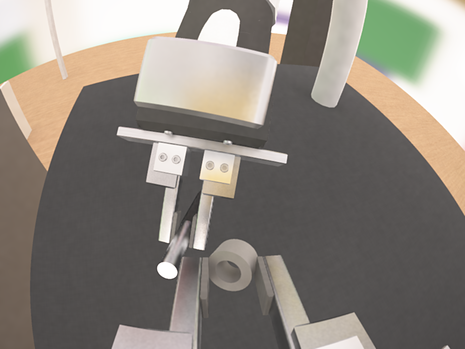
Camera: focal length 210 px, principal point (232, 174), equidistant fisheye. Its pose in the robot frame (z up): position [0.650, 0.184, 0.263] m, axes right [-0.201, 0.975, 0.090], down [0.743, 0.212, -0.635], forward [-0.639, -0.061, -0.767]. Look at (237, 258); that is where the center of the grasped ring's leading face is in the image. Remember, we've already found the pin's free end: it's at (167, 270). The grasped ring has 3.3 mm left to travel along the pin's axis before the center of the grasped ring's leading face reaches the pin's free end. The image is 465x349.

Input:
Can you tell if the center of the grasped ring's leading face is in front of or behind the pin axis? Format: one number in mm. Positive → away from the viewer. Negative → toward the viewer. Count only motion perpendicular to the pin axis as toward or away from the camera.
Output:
-18.6

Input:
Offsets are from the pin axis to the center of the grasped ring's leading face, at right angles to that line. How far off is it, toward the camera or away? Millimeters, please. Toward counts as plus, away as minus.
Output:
+18.6 mm

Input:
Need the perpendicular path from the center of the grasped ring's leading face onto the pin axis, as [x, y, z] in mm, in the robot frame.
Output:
[12.9, -28.9, -11.3]

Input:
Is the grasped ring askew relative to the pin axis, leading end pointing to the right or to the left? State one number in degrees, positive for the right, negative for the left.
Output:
18.9

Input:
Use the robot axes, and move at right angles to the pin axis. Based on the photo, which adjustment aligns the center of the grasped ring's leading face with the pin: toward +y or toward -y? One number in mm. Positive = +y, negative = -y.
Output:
-28.9

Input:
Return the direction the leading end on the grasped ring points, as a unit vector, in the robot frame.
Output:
[-0.75, 0.23, -0.62]

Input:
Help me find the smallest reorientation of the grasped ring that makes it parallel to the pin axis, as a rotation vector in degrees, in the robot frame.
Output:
[-12, 0, 15]
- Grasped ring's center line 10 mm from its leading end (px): (229, 270)
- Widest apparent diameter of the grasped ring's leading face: 43 px
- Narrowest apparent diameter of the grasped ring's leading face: 35 px
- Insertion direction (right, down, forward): [0.00, -0.19, 0.98]
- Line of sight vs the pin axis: 41.4 degrees
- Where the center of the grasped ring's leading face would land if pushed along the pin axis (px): (237, 253)
